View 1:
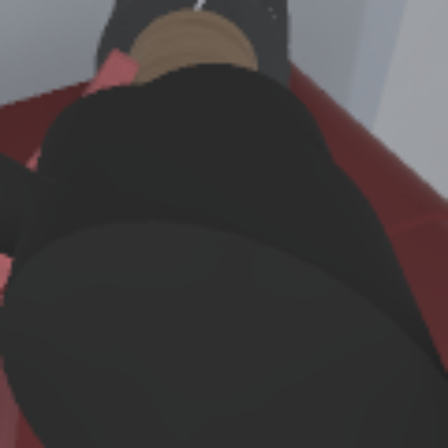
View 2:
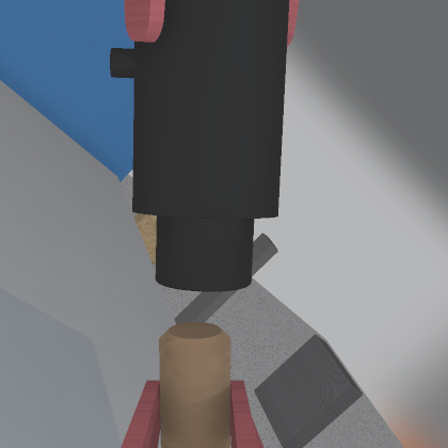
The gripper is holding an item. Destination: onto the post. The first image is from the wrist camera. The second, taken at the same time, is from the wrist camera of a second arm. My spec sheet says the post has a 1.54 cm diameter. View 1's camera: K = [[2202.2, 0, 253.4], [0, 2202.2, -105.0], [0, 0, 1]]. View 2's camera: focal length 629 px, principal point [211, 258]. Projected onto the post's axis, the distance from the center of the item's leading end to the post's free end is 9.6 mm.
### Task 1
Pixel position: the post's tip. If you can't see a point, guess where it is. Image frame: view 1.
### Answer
[172, 187]
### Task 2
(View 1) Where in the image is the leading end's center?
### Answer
[212, 180]
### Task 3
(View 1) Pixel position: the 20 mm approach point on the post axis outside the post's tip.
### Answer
[162, 244]
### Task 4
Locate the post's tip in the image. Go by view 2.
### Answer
[194, 330]
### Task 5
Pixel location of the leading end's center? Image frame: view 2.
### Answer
[203, 281]
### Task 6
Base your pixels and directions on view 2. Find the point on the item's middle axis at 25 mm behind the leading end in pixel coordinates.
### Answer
[207, 165]
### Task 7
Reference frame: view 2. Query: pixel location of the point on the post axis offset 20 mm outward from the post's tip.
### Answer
[194, 238]
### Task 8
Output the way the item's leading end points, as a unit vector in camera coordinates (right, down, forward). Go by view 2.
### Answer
[-0.03, 0.99, 0.17]
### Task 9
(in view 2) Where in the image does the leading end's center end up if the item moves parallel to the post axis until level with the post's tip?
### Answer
[203, 323]
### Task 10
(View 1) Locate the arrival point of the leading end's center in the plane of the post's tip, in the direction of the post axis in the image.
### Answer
[215, 156]
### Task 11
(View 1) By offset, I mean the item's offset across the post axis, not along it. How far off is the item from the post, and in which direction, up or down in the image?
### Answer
2.9 mm up
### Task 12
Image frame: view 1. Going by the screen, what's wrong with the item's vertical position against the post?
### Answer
It's high
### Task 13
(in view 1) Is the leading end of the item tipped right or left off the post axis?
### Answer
left
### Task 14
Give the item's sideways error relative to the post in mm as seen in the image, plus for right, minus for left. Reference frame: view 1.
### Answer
+3.9 mm
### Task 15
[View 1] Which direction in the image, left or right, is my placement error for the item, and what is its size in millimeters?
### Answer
Right, 3.9 mm
